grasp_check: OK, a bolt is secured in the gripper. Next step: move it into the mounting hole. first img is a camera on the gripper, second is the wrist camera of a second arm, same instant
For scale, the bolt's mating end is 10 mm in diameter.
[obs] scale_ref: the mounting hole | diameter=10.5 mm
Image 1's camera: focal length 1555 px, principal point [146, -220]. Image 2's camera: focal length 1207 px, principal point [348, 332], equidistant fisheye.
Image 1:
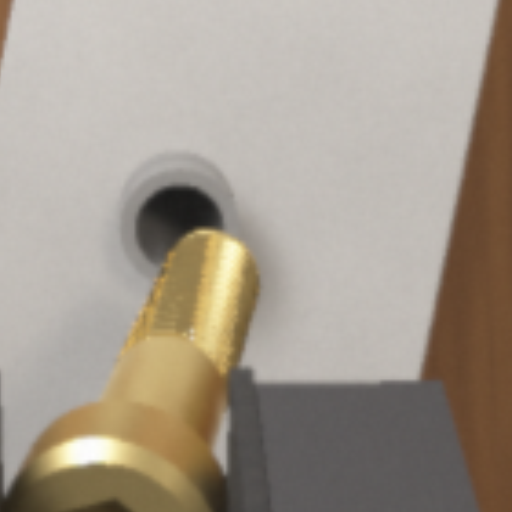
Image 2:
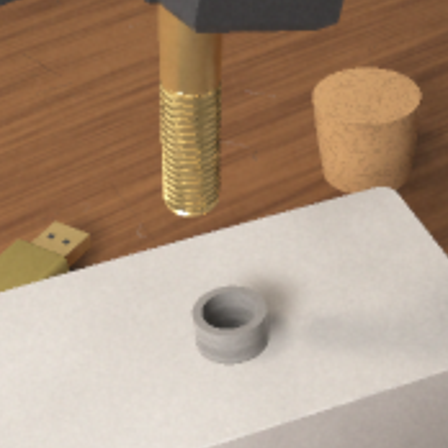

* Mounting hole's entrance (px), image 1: [179, 228]
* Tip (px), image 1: [212, 277]
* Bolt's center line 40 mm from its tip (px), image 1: [141, 464]
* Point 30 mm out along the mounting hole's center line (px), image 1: [192, 328]
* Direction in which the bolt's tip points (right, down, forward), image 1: [0.17, -0.03, 0.98]
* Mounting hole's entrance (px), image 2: [229, 310]
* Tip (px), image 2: [191, 197]
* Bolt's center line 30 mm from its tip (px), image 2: [190, 65]
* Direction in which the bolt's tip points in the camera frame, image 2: [-0.09, 0.61, 0.79]
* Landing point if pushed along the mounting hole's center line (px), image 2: [205, 312]
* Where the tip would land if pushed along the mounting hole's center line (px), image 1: [197, 194]

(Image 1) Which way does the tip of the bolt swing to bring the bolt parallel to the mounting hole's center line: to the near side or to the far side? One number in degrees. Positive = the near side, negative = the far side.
+2

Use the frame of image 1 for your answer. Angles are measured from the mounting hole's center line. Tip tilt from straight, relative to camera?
2° away from the camera.

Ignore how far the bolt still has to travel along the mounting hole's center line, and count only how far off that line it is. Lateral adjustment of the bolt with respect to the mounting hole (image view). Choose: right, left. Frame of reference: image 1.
Left

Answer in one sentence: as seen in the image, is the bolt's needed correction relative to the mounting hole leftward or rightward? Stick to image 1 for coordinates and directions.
Its needed correction is leftward.

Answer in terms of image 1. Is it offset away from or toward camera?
Toward

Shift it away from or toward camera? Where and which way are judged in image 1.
Away

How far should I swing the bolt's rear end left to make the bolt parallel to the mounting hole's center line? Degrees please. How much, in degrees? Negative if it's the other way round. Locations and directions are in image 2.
+4

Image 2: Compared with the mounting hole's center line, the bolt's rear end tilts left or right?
Right
